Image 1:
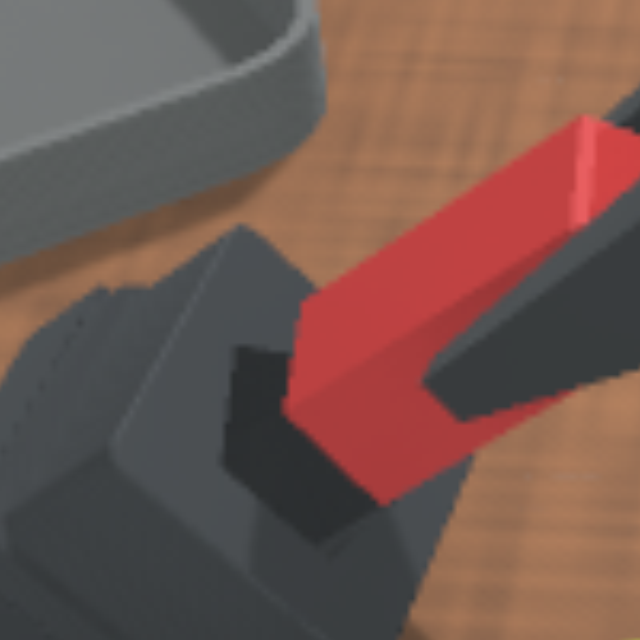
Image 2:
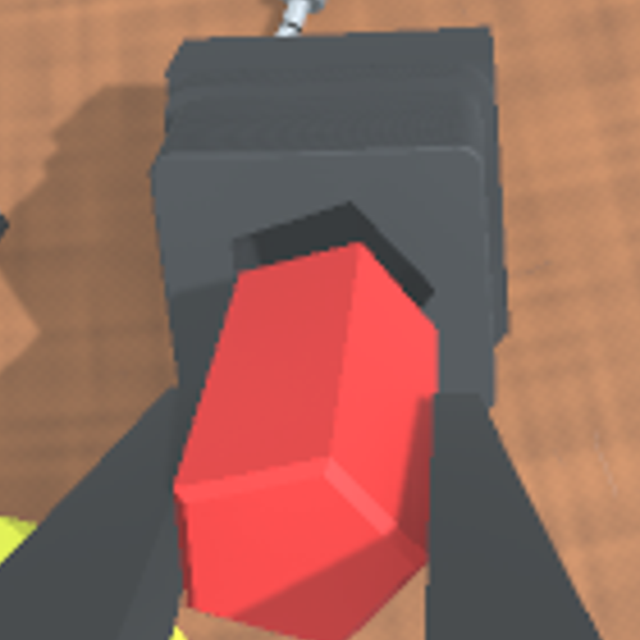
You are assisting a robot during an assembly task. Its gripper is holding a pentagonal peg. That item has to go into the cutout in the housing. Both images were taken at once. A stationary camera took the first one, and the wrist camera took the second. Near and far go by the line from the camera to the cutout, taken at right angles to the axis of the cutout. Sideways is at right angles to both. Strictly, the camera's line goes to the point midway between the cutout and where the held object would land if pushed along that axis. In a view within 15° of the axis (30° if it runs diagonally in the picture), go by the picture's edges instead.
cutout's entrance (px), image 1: (308, 444)
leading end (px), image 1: (360, 404)
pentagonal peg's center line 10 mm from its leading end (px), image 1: (418, 367)
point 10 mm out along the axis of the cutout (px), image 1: (365, 409)
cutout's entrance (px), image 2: (325, 294)
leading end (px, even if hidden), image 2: (330, 324)
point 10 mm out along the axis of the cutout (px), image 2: (318, 331)
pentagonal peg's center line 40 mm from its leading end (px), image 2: (298, 514)
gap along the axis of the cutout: 8.9 mm
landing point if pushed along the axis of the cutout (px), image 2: (335, 291)
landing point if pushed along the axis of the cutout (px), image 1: (310, 435)
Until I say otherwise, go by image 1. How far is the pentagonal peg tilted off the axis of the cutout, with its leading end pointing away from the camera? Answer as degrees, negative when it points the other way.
0
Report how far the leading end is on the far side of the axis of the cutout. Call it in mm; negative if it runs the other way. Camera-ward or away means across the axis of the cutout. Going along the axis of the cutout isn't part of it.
1.1
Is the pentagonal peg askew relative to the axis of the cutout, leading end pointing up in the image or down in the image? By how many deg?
0 deg
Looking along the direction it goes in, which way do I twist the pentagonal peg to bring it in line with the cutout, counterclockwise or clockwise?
Twist it 3° counterclockwise.
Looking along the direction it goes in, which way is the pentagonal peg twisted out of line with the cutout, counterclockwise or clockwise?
It's twisted 3° clockwise out of line.
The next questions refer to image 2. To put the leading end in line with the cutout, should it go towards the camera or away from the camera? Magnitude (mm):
away, 0.6 mm
